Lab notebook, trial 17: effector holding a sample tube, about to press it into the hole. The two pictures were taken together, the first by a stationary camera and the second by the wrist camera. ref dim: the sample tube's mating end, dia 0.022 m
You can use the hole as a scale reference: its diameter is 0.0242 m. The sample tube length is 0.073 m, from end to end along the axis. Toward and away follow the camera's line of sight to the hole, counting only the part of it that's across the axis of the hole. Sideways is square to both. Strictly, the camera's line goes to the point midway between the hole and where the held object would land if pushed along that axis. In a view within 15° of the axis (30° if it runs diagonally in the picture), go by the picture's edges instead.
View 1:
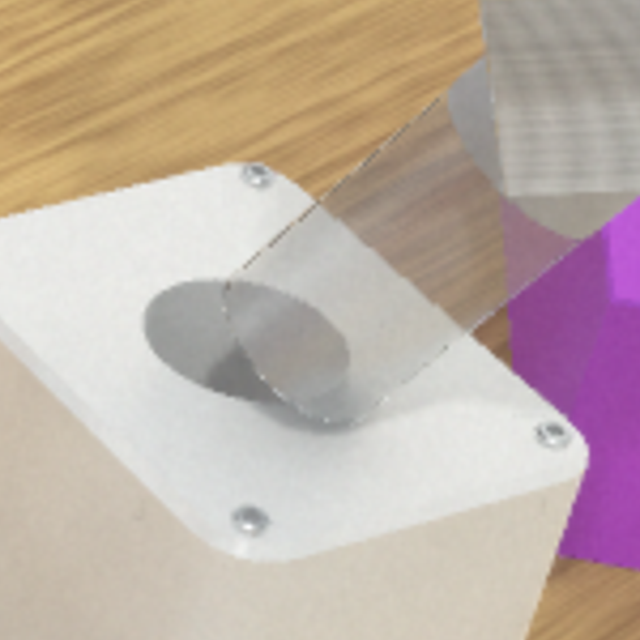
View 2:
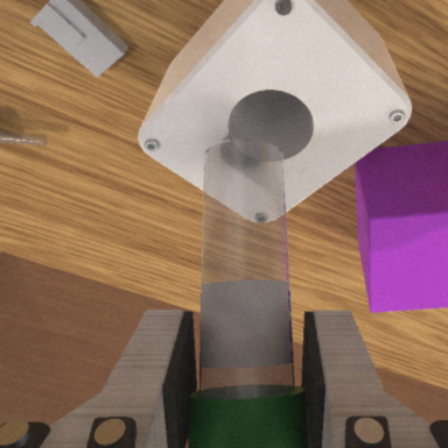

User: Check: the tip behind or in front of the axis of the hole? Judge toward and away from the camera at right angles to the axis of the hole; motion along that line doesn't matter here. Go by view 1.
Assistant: In front

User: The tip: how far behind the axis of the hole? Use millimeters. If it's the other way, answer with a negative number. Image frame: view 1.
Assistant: -7.6

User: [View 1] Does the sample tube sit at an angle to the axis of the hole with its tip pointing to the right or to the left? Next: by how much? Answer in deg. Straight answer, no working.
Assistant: Left, 30 degrees

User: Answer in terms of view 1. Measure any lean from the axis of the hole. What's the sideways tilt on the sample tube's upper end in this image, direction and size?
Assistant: Right, 30°

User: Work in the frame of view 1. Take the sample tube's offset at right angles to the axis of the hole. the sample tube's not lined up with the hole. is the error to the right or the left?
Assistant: to the right

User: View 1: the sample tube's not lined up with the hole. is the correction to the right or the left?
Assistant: to the left
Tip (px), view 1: (290, 351)
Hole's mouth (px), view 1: (245, 339)
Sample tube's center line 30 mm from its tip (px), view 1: (483, 190)
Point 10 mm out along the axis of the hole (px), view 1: (265, 269)
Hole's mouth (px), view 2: (270, 127)
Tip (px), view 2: (243, 153)
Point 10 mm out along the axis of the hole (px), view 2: (270, 148)
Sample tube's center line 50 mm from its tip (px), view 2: (246, 345)
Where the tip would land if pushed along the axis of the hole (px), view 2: (245, 142)
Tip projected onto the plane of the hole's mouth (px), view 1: (280, 386)
